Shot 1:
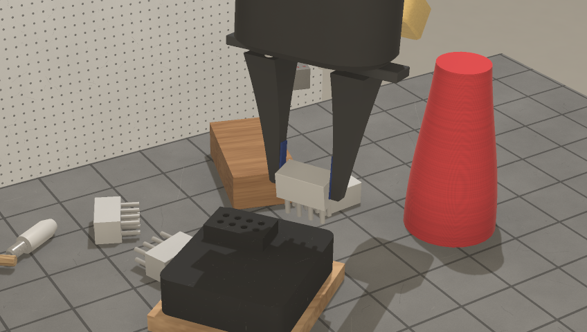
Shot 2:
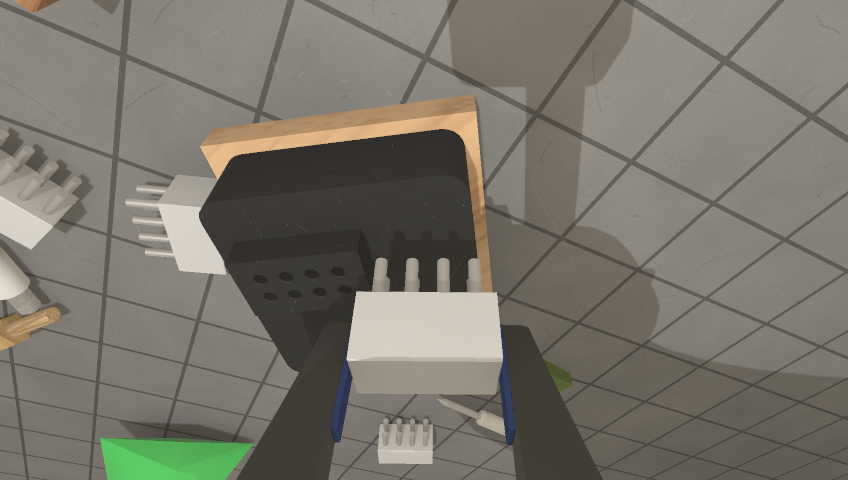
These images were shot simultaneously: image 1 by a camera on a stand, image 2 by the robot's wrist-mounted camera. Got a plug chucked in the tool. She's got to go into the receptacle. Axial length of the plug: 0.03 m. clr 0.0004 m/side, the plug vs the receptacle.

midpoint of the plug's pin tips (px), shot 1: (308, 213)
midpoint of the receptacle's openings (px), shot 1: (240, 222)
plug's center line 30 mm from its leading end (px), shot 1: (306, 172)
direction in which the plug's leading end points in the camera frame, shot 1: [0.05, 0.83, 0.56]
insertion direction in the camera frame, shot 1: [-0.01, 0.88, 0.48]
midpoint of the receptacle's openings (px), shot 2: (303, 285)
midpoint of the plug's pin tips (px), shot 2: (428, 271)
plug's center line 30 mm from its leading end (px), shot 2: (425, 377)
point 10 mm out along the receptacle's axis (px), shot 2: (295, 311)
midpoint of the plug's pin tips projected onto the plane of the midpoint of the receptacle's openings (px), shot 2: (428, 245)
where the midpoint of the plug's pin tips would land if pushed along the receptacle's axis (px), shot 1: (308, 227)
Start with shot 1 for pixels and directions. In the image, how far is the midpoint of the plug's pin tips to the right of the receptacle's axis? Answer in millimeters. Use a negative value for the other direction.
41.3
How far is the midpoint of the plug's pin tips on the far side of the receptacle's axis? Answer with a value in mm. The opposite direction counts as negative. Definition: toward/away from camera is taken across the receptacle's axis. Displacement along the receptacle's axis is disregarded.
-5.8
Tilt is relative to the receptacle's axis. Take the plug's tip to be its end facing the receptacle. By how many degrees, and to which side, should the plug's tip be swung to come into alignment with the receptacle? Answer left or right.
4 degrees, left
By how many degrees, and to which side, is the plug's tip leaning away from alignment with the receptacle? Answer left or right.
4 degrees, right
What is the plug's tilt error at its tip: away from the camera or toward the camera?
The tip is off by 5° away from the camera.
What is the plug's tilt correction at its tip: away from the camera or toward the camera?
The tip needs 5° toward the camera.
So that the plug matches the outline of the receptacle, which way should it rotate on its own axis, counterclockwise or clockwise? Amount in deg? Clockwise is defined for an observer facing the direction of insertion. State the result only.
counterclockwise, 8 deg
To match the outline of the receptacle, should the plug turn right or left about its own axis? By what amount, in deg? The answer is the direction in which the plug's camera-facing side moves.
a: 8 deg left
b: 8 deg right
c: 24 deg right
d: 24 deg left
b
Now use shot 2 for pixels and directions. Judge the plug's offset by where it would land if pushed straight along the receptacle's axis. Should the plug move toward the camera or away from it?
away
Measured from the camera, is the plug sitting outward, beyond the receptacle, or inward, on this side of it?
Inward
